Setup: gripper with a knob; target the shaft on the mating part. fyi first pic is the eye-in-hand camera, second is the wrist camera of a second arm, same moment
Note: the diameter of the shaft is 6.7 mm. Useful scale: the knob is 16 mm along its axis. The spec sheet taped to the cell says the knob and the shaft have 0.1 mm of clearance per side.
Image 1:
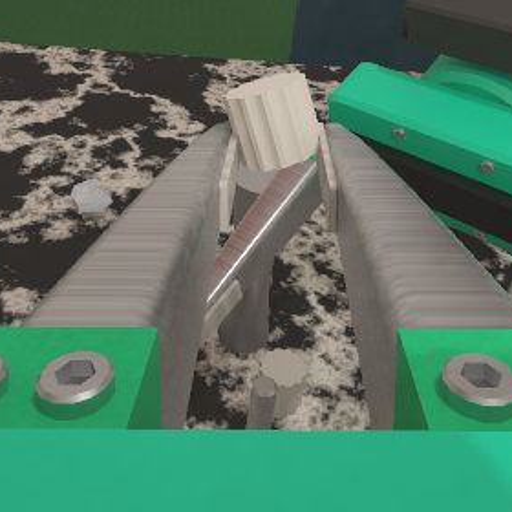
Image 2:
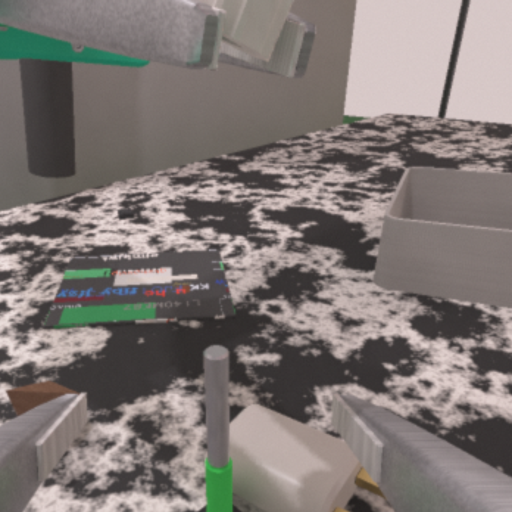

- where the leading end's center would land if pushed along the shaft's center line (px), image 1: (249, 384)

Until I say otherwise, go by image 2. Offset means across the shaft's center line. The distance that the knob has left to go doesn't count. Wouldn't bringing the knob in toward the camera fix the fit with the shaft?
Yes

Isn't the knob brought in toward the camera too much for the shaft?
No
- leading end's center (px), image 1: (283, 154)

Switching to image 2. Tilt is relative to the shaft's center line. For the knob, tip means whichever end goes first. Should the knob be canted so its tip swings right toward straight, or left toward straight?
Right

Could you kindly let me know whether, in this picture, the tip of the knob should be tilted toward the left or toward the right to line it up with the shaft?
The tip should be tilted toward the right.
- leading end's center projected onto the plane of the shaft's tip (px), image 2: (227, 344)
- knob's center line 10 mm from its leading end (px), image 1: (271, 112)
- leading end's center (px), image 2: (225, 39)
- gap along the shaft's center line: 69.4 mm
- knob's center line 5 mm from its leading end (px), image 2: (236, 10)

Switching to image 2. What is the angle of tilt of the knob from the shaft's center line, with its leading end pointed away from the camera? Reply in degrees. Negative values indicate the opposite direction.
-6

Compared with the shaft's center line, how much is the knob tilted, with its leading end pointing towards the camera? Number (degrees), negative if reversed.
6
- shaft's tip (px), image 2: (216, 350)
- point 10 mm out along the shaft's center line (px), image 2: (215, 317)
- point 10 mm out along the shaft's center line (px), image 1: (269, 355)
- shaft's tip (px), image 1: (265, 384)
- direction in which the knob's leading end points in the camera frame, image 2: [-0.39, 0.81, 0.44]
